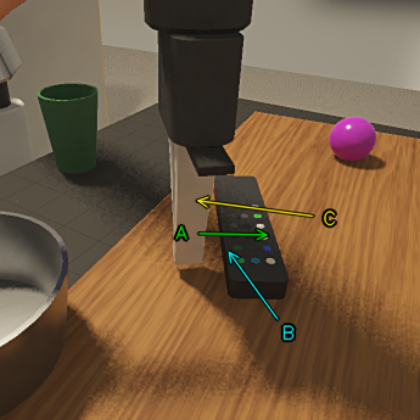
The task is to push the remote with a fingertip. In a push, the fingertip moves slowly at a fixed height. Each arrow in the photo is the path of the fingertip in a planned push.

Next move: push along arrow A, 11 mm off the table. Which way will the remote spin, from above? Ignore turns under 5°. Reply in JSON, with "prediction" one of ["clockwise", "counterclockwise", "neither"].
{"prediction": "counterclockwise"}
